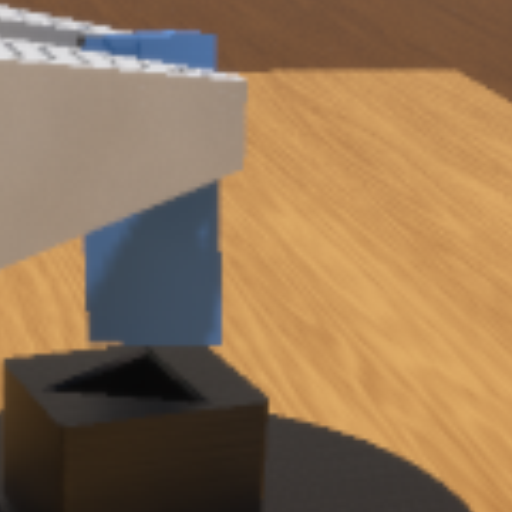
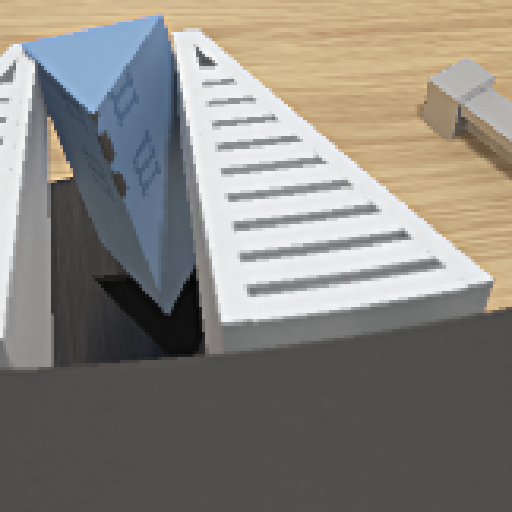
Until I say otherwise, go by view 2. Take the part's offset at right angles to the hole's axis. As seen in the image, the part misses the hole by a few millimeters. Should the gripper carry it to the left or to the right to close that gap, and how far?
To the right, 1.2 mm

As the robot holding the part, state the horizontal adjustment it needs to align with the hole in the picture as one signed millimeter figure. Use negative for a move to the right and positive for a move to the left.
-1.2 mm

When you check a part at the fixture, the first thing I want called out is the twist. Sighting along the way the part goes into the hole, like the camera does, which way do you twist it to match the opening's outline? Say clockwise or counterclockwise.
counterclockwise

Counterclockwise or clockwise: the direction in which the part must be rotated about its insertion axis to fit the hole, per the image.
counterclockwise

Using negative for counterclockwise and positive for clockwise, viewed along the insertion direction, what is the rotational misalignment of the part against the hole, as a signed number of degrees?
+4°

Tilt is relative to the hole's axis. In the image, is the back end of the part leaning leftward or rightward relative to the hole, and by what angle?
Leftward, 9°

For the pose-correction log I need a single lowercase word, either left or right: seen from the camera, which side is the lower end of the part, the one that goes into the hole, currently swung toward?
right

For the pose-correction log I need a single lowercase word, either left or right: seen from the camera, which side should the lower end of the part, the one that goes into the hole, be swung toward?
left

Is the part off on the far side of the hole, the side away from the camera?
Yes

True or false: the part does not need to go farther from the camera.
True

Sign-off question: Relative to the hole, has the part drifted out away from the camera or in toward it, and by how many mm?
Out away from the camera, 4.9 mm
